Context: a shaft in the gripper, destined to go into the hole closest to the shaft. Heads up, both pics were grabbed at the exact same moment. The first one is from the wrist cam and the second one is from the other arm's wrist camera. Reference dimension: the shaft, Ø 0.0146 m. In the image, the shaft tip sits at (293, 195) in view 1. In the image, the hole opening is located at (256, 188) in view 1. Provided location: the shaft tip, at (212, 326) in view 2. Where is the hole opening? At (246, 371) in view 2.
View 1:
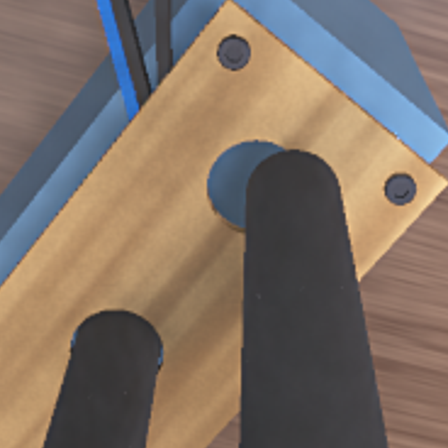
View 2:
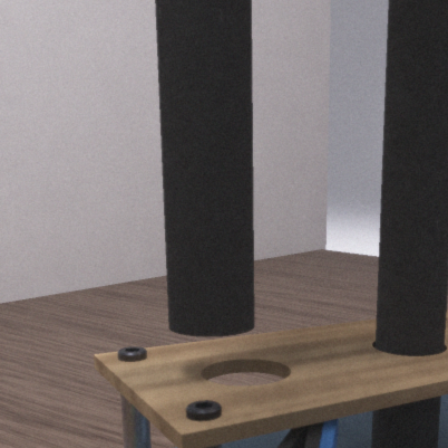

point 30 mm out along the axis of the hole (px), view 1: (256, 259)
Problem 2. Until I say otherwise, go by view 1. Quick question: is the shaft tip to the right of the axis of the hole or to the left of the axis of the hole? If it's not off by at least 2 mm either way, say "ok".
right
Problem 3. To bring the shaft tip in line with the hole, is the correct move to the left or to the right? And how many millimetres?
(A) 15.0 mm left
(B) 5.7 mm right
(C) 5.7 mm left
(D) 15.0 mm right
C
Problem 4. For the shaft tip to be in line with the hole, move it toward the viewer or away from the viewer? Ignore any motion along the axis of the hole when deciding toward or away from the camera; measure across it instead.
away
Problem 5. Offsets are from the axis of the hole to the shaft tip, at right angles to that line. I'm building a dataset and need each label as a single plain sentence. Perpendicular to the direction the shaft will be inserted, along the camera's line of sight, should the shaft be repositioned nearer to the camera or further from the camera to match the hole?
It should be repositioned further from the camera.
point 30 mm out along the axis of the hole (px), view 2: (244, 201)
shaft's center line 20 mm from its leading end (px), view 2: (209, 211)
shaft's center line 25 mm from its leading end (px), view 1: (298, 256)
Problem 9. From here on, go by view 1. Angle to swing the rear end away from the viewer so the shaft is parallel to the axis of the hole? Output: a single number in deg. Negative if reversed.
0
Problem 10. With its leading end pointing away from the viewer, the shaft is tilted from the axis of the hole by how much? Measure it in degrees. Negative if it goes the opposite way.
0
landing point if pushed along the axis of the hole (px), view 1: (291, 179)
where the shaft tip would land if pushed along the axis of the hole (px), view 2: (213, 370)
